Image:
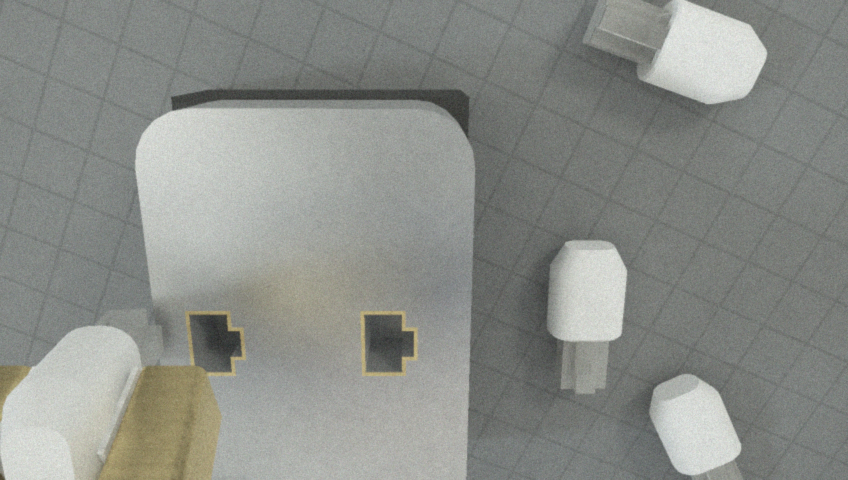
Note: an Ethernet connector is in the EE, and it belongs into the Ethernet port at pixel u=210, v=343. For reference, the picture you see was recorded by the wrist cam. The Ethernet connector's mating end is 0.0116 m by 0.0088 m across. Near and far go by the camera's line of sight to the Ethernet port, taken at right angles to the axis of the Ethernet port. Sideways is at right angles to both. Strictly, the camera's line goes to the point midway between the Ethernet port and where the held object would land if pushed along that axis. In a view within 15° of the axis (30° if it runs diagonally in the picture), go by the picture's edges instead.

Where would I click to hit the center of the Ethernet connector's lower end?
(131, 338)

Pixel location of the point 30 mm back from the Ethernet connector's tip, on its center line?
(65, 430)

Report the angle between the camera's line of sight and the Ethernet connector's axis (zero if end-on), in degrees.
29°

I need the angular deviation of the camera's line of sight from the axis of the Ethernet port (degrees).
32°

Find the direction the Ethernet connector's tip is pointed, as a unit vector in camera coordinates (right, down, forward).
[-0.13, -0.26, 0.96]

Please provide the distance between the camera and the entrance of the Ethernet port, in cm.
12.4 cm

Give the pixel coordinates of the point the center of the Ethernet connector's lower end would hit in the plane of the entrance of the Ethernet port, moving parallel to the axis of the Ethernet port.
(137, 332)

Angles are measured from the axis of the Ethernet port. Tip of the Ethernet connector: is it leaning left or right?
Left.

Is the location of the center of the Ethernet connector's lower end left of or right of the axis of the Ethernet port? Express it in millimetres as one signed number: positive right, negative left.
-11.8

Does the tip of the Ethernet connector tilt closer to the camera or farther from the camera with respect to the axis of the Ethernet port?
Farther

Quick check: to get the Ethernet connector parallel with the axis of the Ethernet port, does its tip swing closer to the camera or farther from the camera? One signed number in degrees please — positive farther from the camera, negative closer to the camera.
-6

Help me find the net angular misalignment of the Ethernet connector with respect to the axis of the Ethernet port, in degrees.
8°
